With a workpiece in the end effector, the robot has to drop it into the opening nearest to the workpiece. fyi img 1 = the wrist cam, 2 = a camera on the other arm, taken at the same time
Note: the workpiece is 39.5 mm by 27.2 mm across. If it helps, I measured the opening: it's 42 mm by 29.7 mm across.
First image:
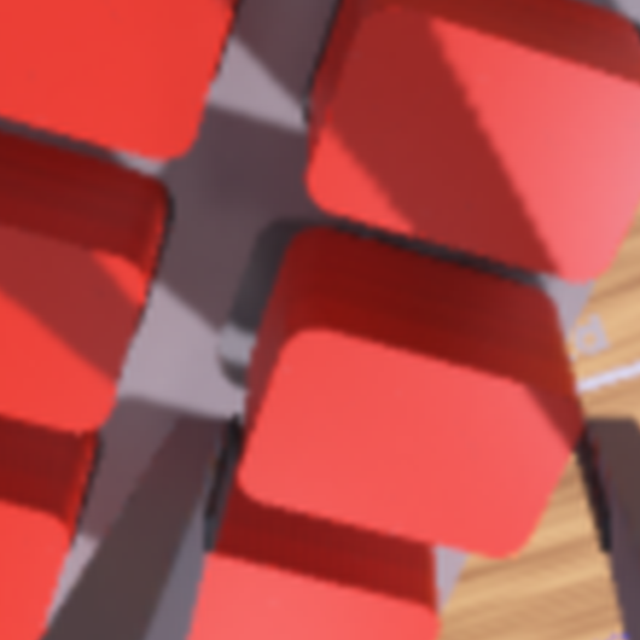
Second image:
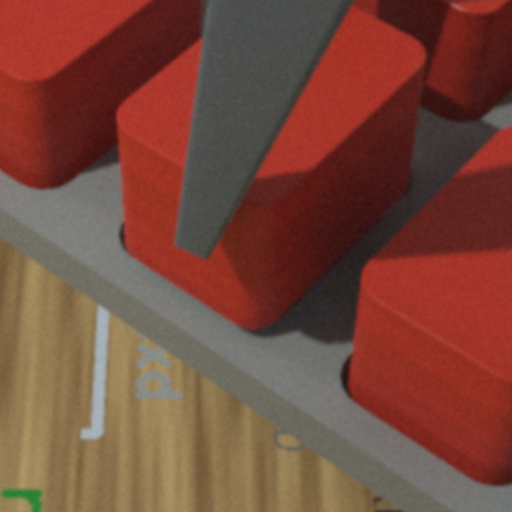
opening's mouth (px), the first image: (376, 335)
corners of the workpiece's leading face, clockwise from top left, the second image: (112, 245), (279, 98), (420, 178), (258, 340)
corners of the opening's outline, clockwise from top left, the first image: (265, 206), (550, 289), (477, 452), (207, 380)
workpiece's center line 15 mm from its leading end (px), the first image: (407, 398)
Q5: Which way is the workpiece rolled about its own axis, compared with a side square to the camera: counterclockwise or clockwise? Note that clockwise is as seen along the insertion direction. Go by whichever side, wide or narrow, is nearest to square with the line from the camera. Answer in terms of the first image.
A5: clockwise
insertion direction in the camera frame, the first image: [-0.03, -0.47, 0.88]
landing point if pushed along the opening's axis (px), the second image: (268, 223)
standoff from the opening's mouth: 3 mm
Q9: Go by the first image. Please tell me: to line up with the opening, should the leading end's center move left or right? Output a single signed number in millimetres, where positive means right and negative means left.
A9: -4
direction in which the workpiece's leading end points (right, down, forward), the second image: [0.00, 0.65, 0.76]
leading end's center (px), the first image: (402, 338)
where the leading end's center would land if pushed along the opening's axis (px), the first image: (402, 327)
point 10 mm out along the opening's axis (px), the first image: (378, 373)
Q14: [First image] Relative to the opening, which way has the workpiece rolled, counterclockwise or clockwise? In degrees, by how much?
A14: 0 degrees
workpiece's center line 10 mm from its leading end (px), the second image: (271, 165)
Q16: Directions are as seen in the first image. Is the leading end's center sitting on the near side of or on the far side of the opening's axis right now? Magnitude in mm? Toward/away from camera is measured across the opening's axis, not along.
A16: 1 mm to the near side
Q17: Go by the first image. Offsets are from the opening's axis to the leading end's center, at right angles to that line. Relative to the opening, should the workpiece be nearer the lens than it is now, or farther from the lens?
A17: Farther
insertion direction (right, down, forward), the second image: [-0.01, 0.65, 0.76]
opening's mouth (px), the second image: (268, 204)
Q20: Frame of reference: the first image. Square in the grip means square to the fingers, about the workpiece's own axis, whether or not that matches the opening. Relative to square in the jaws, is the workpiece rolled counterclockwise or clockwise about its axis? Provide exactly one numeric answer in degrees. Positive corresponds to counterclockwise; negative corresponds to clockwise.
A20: -19
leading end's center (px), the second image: (269, 211)
